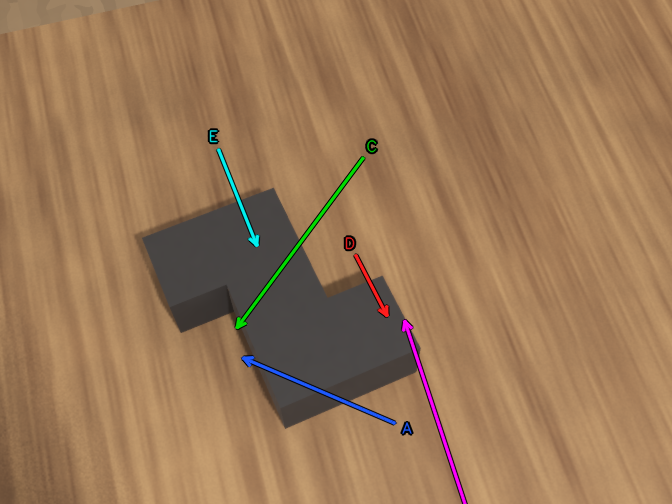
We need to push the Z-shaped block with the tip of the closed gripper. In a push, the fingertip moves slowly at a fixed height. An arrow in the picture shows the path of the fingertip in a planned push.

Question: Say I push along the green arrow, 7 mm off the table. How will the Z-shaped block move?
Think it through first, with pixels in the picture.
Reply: The push goes from (363, 158) to (237, 327).
In the picture, it goes mostly down.
The center of mass is at (279, 305). Projected to the push's height, it's at (280, 309).
The push's line passes left of the center of mass.
Pushing down, left of the center of mass, turns it counterclockwise.
Answer: It slides, and turns counterclockwise by about 45° (seen from above).
